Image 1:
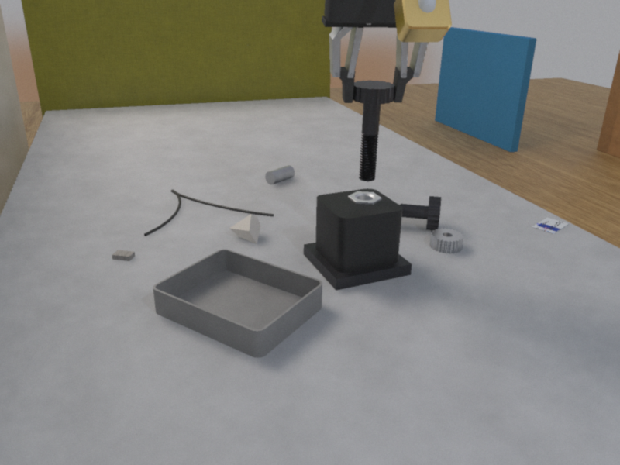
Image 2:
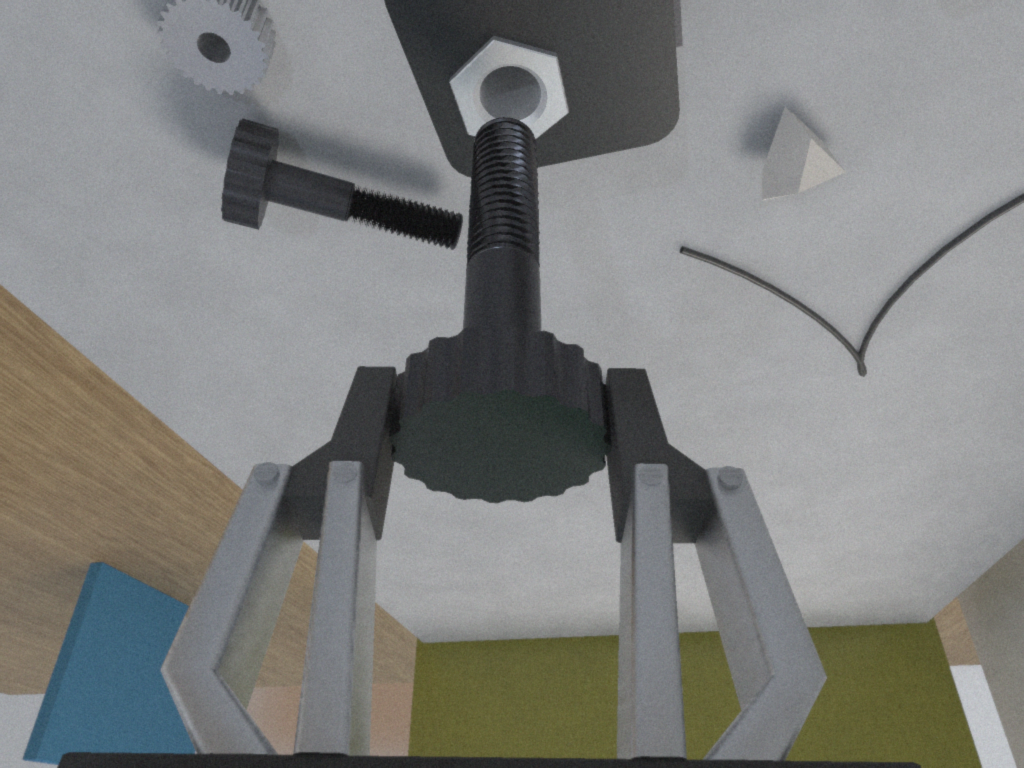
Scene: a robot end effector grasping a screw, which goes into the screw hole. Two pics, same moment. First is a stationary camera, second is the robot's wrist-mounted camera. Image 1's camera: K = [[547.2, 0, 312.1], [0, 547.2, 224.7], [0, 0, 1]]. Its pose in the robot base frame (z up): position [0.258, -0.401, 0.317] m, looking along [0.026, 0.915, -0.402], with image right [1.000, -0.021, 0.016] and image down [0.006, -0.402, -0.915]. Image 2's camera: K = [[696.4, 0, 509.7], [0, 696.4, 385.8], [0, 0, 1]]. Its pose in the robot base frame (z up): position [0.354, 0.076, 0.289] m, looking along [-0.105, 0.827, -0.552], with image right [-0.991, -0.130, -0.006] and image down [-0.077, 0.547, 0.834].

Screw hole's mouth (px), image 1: [364, 196]
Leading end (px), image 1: [366, 178]
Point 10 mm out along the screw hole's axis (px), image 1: [365, 188]
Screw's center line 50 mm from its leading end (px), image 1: [369, 137]
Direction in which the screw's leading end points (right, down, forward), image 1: [-0.02, 0.90, 0.44]
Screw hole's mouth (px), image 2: [510, 98]
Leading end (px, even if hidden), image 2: [505, 144]
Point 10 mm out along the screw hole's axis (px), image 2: [510, 117]
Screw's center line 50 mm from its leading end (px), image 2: [503, 257]
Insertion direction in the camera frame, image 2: [0.01, -0.83, 0.55]
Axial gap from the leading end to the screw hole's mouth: 22 mm
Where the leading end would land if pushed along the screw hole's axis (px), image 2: [505, 100]
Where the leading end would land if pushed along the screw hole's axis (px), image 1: [365, 196]
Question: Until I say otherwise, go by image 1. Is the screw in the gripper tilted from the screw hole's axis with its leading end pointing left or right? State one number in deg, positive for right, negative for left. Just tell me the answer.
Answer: -0.5
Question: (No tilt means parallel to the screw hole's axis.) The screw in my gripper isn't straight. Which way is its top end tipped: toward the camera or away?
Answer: Toward the camera.
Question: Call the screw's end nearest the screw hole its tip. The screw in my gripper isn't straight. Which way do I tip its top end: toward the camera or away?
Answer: Away from the camera.
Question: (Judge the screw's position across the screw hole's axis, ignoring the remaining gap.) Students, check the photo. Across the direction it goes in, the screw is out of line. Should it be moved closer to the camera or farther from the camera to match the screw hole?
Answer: Closer
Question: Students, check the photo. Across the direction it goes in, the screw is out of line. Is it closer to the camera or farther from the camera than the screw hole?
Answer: Farther
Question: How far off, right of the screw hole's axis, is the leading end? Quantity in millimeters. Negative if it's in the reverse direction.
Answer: 1
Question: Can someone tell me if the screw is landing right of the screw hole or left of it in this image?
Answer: It's landing right of it.
